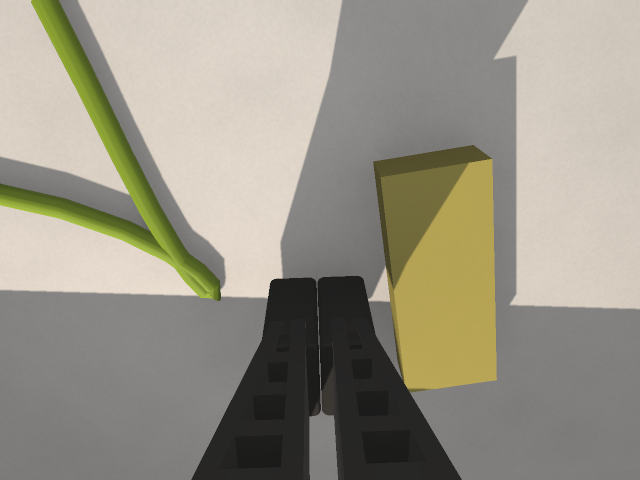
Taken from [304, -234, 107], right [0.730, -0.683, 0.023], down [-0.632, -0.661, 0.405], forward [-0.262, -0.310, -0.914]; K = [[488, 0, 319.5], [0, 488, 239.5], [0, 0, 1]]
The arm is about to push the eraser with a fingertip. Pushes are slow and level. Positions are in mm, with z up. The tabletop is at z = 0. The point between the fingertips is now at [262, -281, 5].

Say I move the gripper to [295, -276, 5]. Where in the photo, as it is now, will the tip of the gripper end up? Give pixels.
[412, 204]

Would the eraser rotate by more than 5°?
Yes
